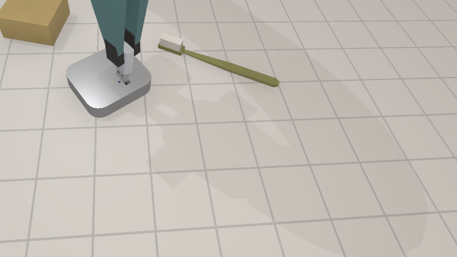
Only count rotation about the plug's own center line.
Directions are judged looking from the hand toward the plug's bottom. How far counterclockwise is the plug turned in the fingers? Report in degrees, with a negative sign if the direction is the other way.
-5.8
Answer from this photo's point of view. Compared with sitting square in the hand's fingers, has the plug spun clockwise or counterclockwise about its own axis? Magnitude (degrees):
Clockwise, 5.8°
